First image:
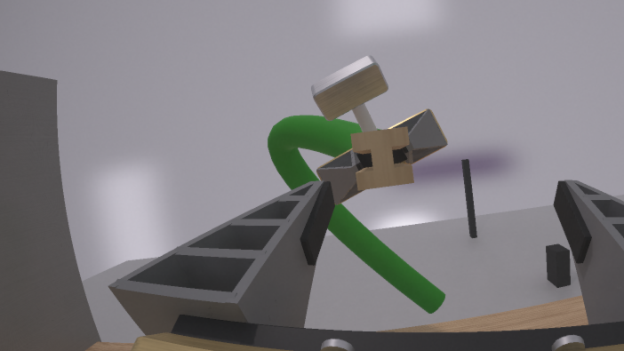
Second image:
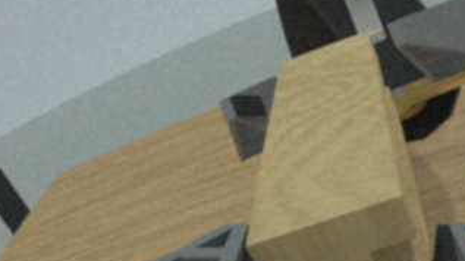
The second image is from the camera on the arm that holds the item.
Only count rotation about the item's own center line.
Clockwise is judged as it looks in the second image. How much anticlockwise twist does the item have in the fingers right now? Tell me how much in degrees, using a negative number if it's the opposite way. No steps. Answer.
+21

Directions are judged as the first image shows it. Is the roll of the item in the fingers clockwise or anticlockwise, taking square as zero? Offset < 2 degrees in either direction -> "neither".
Clockwise
